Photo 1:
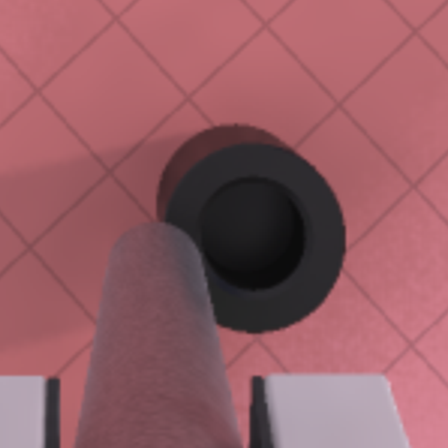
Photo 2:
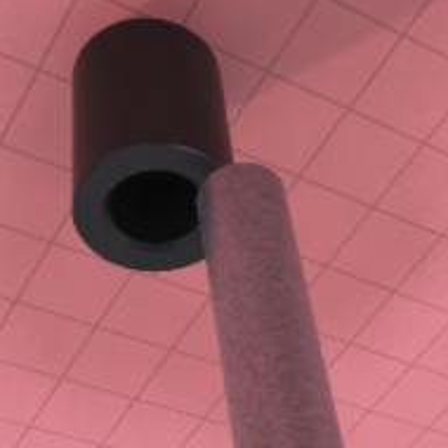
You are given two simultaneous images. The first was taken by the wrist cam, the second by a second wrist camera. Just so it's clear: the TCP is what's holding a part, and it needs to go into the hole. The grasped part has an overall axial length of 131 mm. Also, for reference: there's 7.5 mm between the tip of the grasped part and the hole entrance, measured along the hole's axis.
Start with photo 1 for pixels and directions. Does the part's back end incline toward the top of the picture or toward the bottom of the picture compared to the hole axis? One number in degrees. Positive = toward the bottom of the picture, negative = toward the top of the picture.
-0.7
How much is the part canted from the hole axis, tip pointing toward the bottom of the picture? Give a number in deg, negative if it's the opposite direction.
+0.7
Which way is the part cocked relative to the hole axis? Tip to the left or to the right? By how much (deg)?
Right, 1.1°
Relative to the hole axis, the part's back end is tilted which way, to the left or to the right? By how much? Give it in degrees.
Left, 1.1°
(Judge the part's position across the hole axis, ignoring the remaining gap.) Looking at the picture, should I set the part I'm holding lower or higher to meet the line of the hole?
higher
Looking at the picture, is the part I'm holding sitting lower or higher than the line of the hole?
lower
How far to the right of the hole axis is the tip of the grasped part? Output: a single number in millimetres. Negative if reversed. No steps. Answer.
-15.3
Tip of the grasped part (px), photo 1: (154, 271)
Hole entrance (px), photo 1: (254, 237)
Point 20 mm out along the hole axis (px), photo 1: (266, 259)
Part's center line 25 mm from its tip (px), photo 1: (155, 302)
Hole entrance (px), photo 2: (157, 212)
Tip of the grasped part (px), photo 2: (241, 197)
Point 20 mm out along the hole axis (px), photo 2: (163, 294)
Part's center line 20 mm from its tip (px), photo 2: (257, 283)
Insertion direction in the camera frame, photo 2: [-0.16, -0.70, 0.69]
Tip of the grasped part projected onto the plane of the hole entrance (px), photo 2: (237, 169)
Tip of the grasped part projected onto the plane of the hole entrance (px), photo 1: (153, 263)
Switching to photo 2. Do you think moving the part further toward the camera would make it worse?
Yes
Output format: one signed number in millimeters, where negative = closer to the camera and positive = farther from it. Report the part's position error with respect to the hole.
-7.4
